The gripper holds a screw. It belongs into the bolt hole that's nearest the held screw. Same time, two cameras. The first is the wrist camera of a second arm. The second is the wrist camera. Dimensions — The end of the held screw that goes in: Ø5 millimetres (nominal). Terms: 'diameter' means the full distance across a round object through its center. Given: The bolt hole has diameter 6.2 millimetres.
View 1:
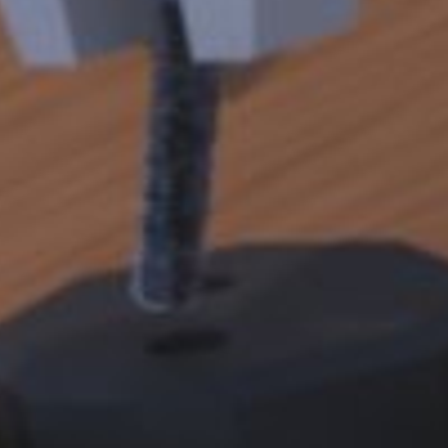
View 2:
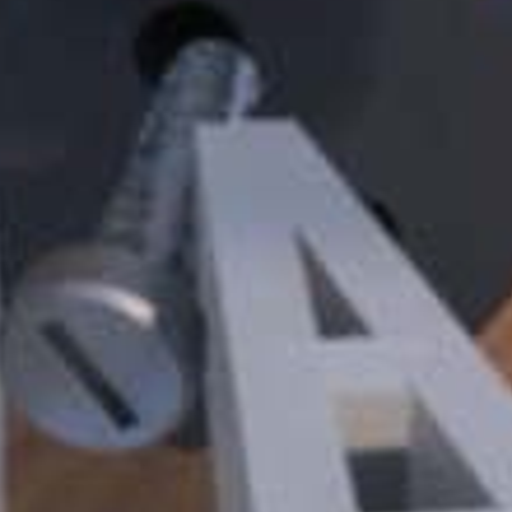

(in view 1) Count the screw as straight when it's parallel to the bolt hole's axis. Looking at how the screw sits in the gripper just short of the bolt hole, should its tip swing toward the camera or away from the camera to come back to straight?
Its tip should swing 11° toward the camera.

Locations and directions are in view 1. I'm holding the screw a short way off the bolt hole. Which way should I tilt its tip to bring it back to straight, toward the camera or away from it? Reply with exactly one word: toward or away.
toward

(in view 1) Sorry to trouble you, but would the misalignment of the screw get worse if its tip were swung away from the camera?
Yes

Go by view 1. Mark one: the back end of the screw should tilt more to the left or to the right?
left

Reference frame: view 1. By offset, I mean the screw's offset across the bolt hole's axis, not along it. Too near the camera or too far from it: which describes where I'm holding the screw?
Too far from it.

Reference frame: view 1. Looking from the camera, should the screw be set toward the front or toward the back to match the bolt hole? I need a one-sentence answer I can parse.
It should be set toward the front.

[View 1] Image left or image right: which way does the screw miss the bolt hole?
Image left

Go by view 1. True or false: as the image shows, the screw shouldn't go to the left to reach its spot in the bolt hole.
True

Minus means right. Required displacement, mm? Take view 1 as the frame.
-1.0 mm
